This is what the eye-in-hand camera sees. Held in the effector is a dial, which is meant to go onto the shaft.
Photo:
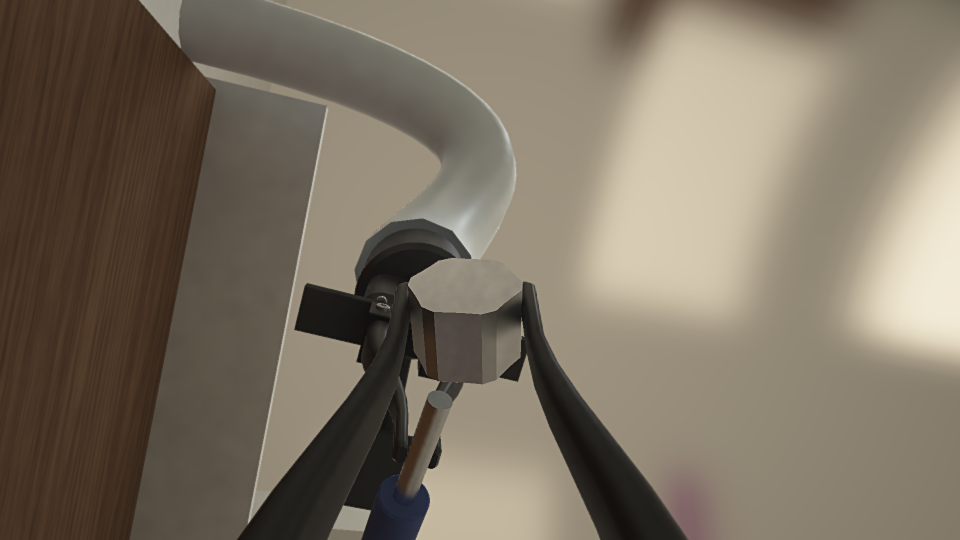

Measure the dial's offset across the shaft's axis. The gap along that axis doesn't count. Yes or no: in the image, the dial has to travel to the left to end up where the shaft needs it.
Yes

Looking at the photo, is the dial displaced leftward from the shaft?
No

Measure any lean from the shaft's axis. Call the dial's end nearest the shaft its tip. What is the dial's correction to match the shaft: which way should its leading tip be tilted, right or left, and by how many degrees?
Left, 18 degrees
